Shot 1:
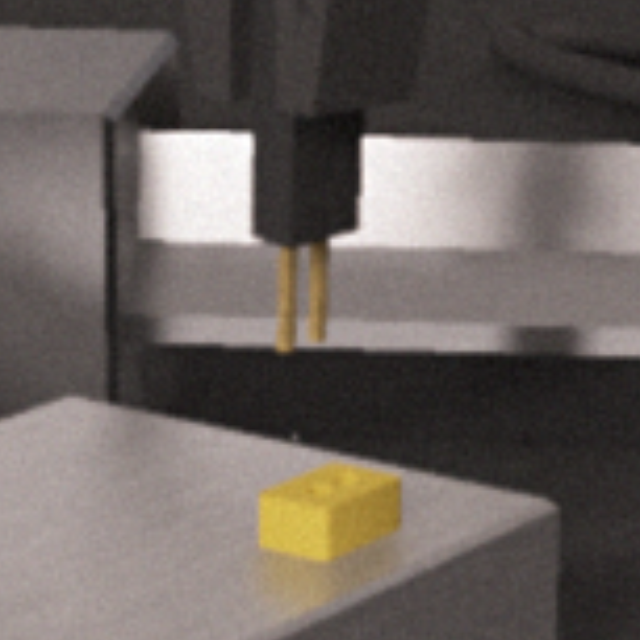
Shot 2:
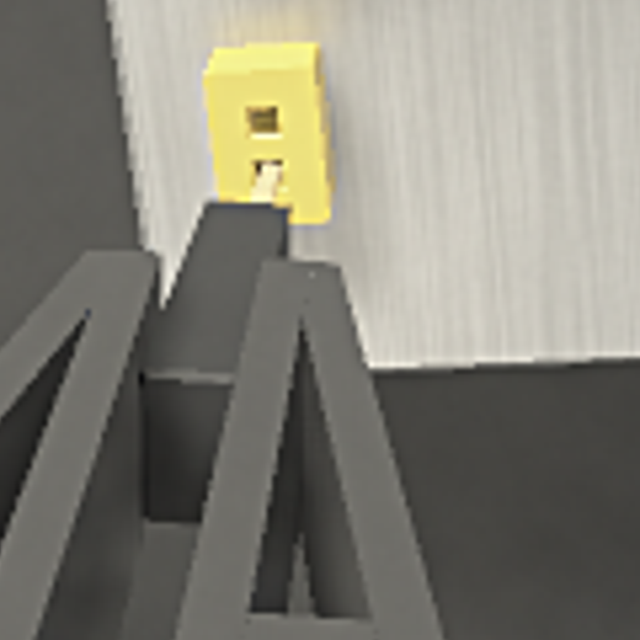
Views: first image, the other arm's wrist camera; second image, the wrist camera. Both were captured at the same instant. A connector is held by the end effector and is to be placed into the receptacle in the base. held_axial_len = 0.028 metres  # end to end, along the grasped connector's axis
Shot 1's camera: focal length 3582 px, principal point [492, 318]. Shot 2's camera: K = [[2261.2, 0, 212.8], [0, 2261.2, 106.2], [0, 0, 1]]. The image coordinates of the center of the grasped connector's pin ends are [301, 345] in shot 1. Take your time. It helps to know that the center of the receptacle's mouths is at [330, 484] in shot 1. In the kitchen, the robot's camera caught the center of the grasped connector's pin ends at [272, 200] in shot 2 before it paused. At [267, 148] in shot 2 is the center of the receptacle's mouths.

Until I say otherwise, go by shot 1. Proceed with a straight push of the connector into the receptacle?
No. Turn the connector 7 degrees anticlockwise, as seen from its tail end. Shift the connector 2 mm to the right. Then push it straight in.
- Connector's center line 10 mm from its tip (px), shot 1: [305, 221]
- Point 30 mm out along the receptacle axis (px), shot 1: [330, 111]
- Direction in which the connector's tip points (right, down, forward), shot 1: [-0.04, 0.96, 0.28]
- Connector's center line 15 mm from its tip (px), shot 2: [231, 323]
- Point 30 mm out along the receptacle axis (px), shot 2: [205, 384]
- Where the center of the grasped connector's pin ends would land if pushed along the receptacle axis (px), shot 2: [290, 124]
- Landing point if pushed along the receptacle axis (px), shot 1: [302, 485]
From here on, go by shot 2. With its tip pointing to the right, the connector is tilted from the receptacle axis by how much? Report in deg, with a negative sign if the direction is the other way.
2
